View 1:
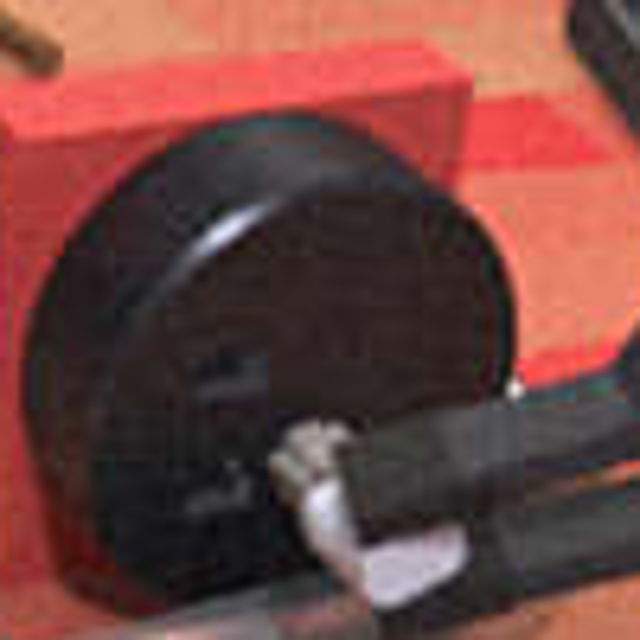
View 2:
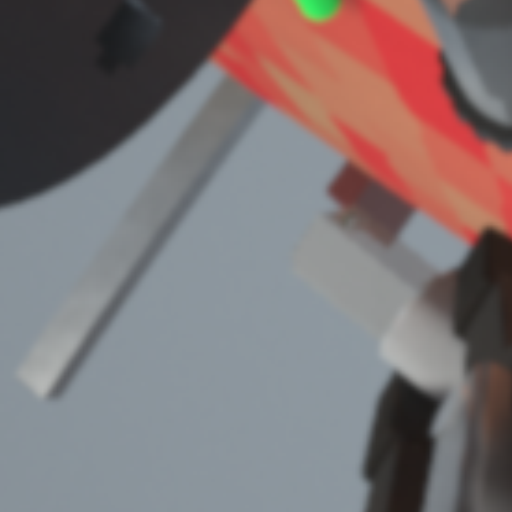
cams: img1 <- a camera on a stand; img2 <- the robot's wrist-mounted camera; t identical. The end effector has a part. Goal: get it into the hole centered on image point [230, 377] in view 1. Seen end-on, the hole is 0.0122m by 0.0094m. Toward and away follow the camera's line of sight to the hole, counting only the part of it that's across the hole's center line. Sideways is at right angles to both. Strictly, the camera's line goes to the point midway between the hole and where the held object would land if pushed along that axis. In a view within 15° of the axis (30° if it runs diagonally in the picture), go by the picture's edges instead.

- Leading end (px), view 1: (305, 456)
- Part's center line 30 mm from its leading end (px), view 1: (402, 549)
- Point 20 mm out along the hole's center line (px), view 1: (290, 437)
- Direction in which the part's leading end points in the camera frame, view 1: [-0.47, -0.53, 0.71]
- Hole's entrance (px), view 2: (130, 32)
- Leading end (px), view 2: (322, 230)
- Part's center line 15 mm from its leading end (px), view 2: (419, 307)
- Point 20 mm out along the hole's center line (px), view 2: (248, 117)
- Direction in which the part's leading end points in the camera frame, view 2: [-0.79, -0.60, 0.10]
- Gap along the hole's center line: 33.9 mm
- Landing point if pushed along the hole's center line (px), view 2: (121, 82)
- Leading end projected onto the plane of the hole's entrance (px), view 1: (201, 353)

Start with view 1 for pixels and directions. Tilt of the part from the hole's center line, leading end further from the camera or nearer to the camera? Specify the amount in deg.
Further, 3°

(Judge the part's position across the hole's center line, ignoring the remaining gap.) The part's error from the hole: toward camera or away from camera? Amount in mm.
Toward camera, 8.0 mm.

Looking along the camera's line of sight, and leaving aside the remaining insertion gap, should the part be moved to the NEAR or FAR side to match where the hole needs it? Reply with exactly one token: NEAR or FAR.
FAR

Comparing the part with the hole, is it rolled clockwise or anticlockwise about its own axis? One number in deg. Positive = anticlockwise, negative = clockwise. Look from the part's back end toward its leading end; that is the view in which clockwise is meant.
+19

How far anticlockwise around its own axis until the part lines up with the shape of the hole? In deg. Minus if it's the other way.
-19
